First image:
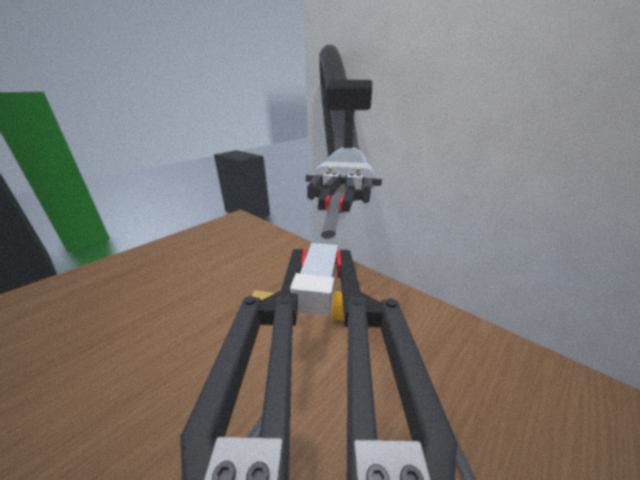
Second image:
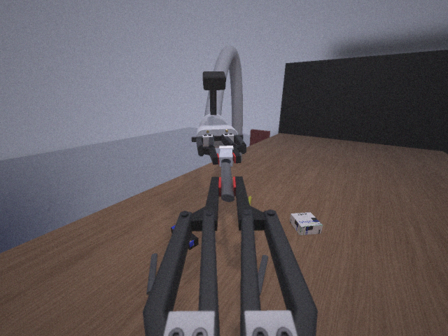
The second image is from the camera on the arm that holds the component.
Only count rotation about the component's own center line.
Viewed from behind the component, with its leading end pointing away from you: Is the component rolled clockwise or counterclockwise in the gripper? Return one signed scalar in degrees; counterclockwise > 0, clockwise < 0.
-16
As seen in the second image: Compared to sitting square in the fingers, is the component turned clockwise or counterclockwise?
clockwise
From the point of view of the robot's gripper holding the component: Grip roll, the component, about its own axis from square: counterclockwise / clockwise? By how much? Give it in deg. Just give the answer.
clockwise, 16°
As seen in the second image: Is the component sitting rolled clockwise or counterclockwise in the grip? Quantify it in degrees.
clockwise, 16°
